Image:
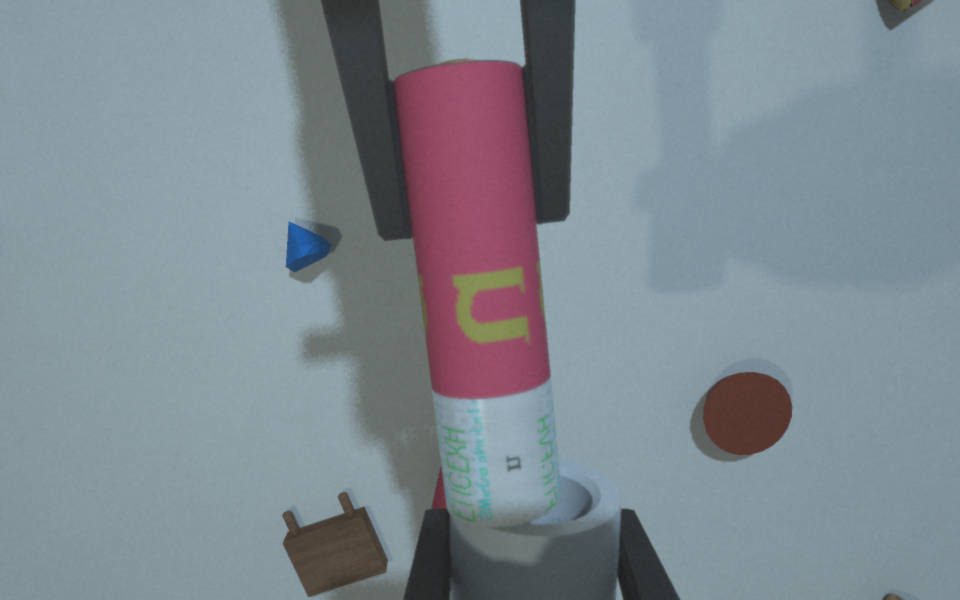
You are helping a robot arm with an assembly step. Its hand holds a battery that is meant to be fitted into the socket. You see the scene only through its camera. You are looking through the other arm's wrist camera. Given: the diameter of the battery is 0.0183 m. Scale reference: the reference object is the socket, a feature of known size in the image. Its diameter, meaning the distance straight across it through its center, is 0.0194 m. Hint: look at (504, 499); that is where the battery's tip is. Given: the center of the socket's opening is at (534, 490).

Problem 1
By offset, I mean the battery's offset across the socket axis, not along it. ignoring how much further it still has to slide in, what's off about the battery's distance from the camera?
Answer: it's too close

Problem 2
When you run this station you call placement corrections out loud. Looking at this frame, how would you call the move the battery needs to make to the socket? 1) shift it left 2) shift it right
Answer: 2

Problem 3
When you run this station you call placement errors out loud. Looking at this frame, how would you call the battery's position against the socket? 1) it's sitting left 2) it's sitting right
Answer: 1

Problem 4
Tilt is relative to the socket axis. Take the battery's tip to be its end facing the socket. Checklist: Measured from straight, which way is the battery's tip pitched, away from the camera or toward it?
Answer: The tip is pitched 2° toward the camera.

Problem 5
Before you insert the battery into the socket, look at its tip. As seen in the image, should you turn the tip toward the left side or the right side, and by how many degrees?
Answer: The left side, 7 degrees

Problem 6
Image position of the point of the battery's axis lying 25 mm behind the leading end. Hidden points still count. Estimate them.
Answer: (487, 346)

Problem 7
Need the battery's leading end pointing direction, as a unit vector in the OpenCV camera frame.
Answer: [0.11, 0.98, 0.17]

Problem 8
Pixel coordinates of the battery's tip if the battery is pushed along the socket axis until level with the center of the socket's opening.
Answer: (504, 509)
